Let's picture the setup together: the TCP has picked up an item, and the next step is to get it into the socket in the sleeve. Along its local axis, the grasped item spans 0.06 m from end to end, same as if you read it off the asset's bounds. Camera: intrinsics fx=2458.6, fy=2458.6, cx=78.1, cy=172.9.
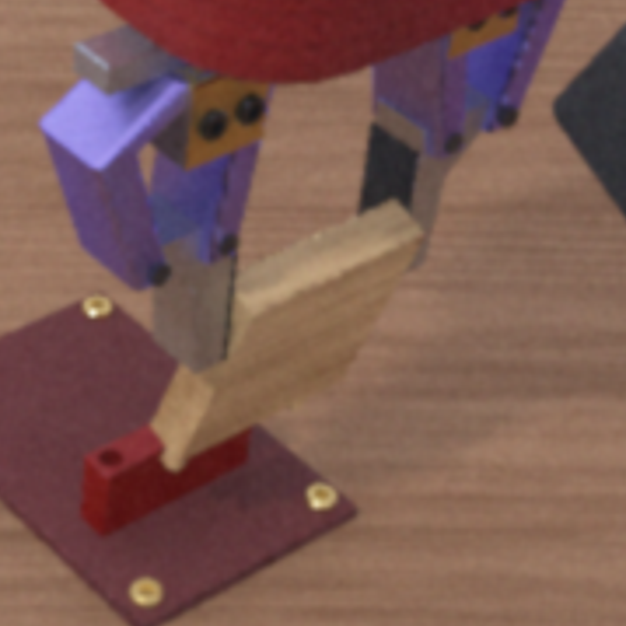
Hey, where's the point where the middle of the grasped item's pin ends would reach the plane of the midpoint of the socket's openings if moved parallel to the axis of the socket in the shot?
(232,434)
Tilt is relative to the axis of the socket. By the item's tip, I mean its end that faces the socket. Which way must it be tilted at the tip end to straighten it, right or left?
right
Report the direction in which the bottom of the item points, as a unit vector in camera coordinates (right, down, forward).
[-0.24, 0.62, 0.75]
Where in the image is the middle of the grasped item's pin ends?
(232,431)
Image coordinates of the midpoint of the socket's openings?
(171,427)
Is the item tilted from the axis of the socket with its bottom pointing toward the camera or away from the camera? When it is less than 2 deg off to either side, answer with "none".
away
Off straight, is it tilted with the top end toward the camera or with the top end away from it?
Top toward
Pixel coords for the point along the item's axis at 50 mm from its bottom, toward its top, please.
(310,285)
